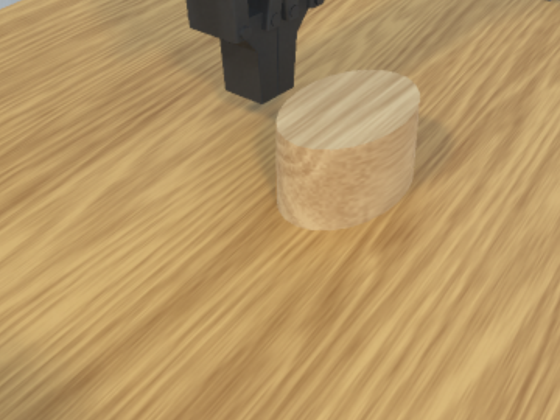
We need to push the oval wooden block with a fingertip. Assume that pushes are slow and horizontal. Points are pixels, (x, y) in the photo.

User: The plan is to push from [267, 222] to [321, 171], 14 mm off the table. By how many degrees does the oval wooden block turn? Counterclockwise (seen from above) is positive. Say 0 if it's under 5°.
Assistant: 0
